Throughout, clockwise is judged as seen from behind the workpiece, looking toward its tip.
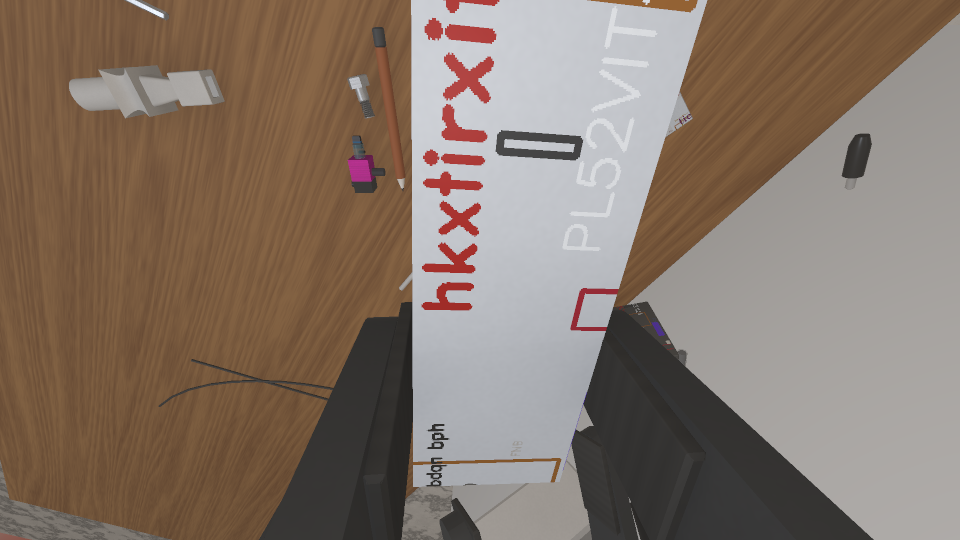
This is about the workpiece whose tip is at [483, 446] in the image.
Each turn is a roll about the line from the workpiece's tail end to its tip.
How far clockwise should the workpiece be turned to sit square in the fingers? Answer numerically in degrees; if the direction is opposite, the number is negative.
0
